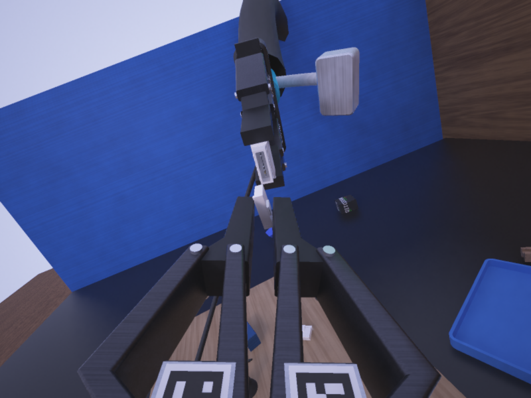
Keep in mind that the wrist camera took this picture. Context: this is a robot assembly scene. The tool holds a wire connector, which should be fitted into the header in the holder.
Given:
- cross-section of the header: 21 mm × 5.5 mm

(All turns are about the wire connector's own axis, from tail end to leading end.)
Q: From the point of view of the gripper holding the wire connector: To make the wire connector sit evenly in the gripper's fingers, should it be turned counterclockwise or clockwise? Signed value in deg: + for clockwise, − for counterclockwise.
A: +18
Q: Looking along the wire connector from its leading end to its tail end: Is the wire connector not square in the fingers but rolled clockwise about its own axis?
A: Yes
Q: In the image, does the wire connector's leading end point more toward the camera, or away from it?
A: Away
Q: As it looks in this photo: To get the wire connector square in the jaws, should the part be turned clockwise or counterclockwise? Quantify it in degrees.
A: Clockwise, 18°
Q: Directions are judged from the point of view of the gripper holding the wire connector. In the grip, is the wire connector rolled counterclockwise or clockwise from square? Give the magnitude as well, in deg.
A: Counterclockwise, 18°
